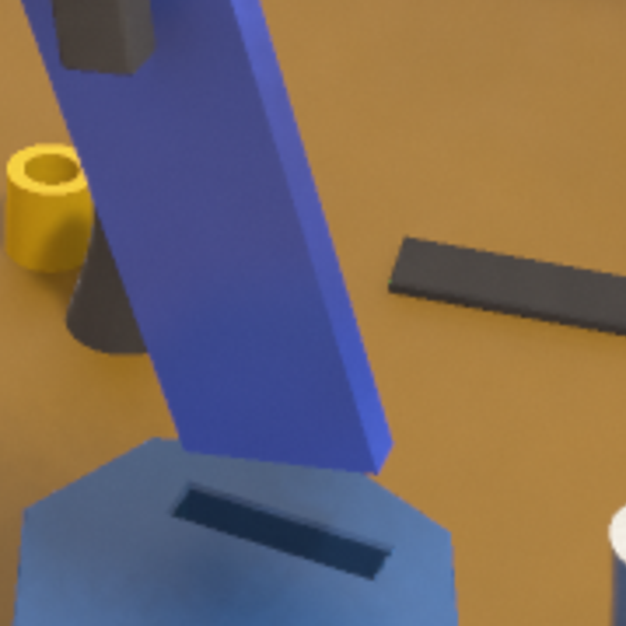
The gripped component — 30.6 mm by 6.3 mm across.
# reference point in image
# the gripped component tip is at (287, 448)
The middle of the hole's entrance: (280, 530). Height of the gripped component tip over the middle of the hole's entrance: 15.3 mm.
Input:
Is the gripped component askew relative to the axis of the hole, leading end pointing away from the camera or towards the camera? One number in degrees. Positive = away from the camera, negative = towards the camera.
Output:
6
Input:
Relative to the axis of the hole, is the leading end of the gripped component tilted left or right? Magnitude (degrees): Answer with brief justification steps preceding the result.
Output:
Leading end at (287, 448)
50 mm back along its center line: (200, 184)
If it were straight, that would be at (315, 156)
The difference has a component of 111.8 px left
At about 7.51 px/mm, that's 111.8 / 7.51 = 14.9 mm
Its rear end leans asin(14.9 / 50) = 17° that way, so its leading end points right
Final answer: right, 17°
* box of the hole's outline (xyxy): [171, 484, 389, 577]
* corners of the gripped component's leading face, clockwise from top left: (201, 422), (393, 444), (378, 476), (184, 452)
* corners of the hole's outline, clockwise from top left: (190, 484), (389, 548), (372, 577), (171, 512)
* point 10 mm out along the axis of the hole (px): (285, 477)
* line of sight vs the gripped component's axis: 48°
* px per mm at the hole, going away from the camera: 4.4
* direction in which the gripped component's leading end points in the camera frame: [0.26, 0.74, 0.62]
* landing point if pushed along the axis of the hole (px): (280, 530)
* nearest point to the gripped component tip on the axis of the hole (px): (287, 448)
